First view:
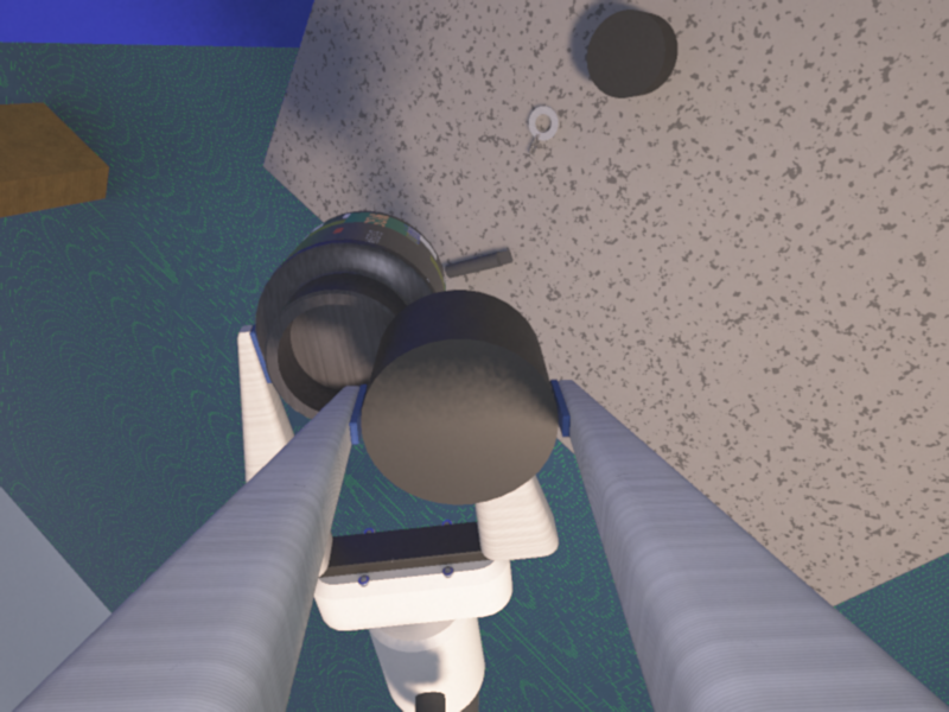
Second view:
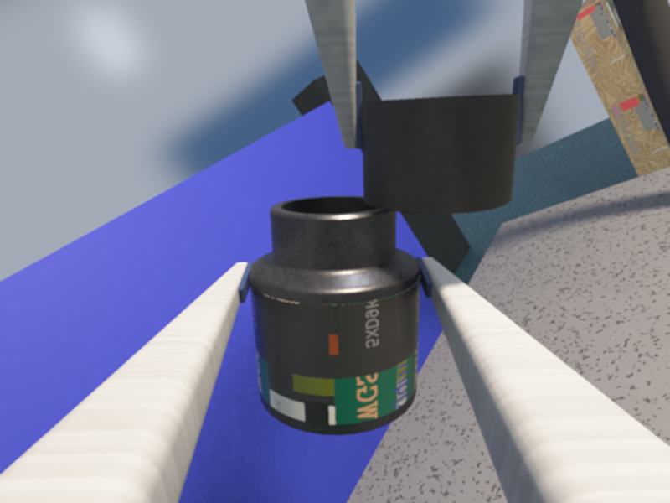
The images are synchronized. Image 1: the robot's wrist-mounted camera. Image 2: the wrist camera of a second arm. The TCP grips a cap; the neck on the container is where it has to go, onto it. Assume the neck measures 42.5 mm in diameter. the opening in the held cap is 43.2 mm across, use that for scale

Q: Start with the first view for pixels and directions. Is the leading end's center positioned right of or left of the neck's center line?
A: right
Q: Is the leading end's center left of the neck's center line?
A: no
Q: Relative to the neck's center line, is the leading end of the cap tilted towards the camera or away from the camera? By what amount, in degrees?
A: 3° towards
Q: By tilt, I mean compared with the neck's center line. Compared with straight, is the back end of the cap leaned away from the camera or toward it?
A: Away from the camera
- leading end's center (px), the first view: x=459, y=367
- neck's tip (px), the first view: x=340, y=362
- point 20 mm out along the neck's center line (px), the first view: x=327, y=396
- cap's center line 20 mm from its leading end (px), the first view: x=459, y=404
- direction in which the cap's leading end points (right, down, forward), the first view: [-0.02, -0.45, 0.89]
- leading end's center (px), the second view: x=434, y=197
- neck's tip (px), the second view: x=332, y=204
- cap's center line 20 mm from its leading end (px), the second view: x=436, y=134
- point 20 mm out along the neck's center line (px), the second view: x=331, y=143
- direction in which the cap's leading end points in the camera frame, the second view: [0.05, 0.95, 0.31]
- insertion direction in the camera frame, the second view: [0.03, 0.96, 0.27]
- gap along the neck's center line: 2.0 mm
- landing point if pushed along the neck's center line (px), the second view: x=434, y=203
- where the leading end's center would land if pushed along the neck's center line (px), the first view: x=459, y=363
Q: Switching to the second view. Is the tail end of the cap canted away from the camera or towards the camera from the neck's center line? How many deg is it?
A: 3° towards
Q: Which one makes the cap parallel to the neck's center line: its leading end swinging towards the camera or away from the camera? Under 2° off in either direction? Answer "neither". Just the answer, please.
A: towards
